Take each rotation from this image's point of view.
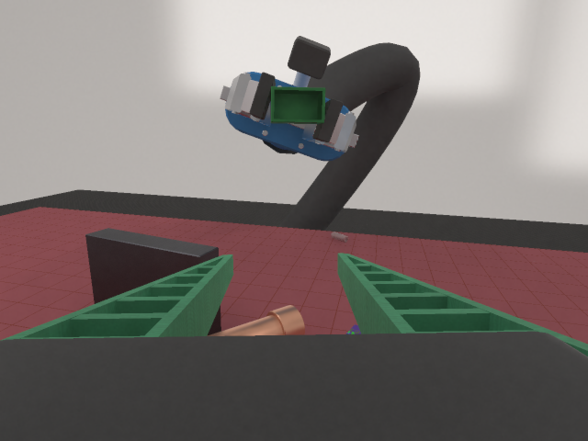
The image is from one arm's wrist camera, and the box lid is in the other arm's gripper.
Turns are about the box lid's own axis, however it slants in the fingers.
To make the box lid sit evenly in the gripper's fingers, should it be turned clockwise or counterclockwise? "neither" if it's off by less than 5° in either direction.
clockwise
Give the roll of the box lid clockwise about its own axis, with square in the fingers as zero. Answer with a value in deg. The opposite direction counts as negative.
-18.5
